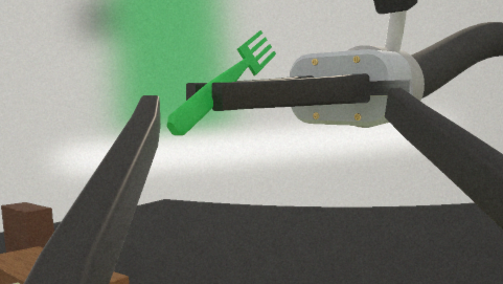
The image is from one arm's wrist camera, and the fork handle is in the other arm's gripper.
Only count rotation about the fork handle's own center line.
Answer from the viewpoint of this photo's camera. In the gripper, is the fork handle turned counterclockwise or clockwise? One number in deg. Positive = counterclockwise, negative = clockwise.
19
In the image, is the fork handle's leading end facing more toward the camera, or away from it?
toward
